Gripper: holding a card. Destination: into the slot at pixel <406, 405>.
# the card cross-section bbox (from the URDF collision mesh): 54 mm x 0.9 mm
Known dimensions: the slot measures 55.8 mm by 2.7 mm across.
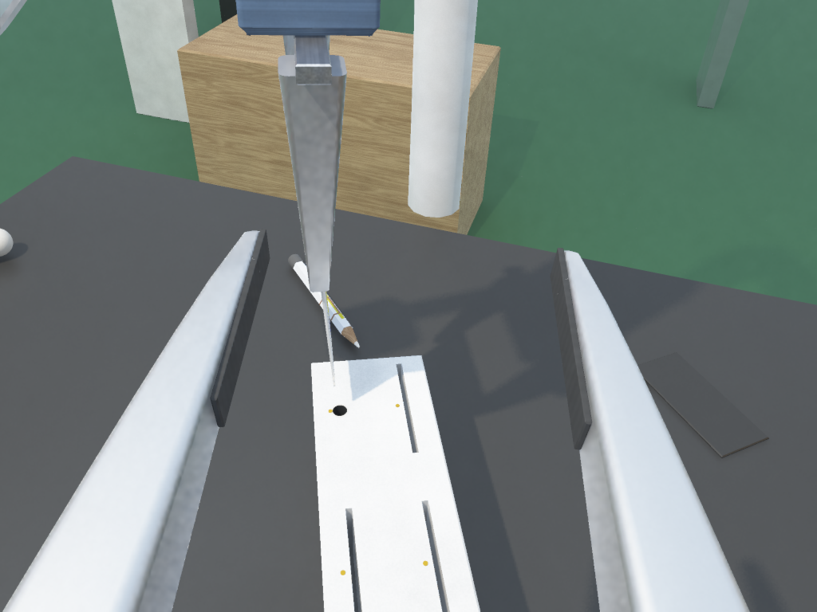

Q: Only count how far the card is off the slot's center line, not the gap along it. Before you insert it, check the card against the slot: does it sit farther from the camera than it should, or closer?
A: Farther
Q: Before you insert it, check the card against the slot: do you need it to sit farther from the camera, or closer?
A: Closer
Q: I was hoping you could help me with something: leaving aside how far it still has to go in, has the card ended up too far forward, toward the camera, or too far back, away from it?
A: back
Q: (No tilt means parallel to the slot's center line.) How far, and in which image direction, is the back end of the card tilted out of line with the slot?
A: 4° to the left
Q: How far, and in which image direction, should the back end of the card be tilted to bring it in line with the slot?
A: 4° to the right
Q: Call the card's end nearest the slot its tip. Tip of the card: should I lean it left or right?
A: Left.
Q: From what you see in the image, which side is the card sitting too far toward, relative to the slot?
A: The left
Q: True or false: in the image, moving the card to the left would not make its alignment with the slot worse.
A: False
